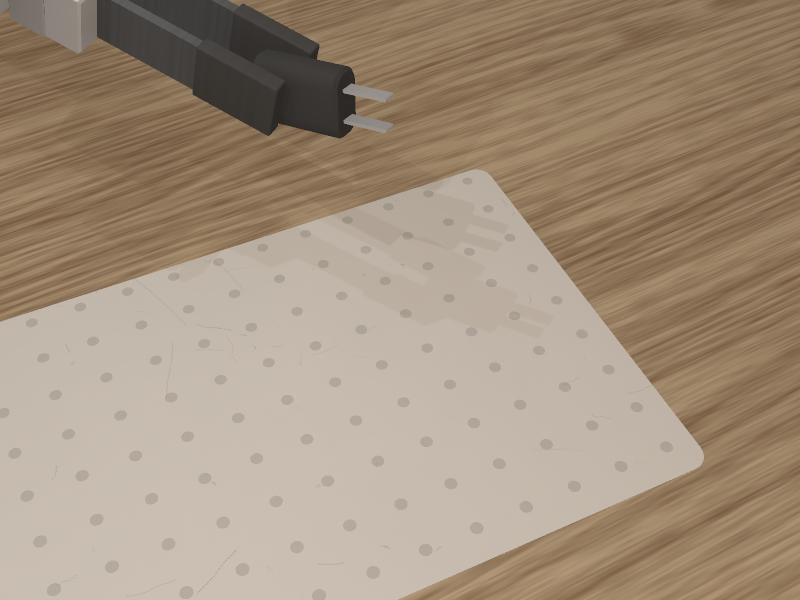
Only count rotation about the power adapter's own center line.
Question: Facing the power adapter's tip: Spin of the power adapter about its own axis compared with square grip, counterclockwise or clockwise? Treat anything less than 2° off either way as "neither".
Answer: clockwise
